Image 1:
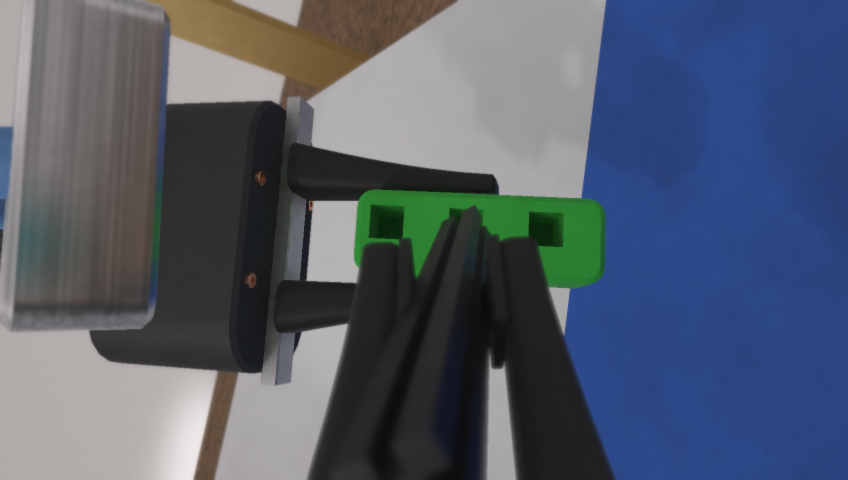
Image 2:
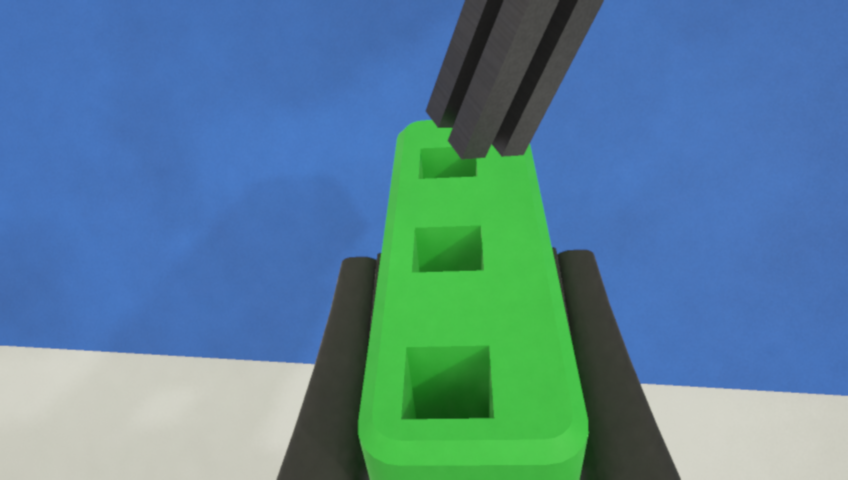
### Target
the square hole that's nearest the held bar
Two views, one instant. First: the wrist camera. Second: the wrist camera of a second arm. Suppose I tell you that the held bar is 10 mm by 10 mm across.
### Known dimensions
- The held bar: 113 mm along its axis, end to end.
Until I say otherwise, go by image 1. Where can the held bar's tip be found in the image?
[467, 229]
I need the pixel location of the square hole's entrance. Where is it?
[465, 225]
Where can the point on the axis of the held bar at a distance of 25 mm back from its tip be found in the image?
[462, 251]
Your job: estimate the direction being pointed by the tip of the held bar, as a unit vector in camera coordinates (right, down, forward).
[0.12, -0.22, 0.97]
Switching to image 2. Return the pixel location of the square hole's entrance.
[447, 248]
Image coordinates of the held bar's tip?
[474, 133]
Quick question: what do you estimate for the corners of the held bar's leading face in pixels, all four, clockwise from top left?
[425, 111], [485, 110], [523, 155], [461, 159]
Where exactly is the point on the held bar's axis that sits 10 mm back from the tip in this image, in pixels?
[503, 65]
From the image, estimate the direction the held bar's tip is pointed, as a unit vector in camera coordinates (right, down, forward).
[-0.30, 0.69, 0.66]
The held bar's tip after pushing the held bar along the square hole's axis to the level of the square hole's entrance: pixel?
[476, 246]
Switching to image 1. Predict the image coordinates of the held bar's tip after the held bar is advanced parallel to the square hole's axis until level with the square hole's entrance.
[465, 239]
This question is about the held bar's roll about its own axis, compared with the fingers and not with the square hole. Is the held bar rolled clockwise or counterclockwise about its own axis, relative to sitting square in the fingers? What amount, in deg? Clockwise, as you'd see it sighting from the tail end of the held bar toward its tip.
26° counterclockwise
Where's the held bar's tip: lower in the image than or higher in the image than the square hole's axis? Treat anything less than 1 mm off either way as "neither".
Lower
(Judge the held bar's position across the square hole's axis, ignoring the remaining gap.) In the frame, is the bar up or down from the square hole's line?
It's down from the line in the frame.
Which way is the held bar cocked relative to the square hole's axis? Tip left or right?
Right
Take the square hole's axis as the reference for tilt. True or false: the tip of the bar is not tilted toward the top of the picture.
False
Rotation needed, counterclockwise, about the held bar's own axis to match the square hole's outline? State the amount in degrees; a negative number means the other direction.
-30
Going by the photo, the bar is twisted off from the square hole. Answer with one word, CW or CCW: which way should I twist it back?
CW
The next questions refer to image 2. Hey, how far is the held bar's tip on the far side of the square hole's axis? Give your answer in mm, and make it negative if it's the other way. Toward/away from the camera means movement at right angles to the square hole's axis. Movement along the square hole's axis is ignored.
0.1
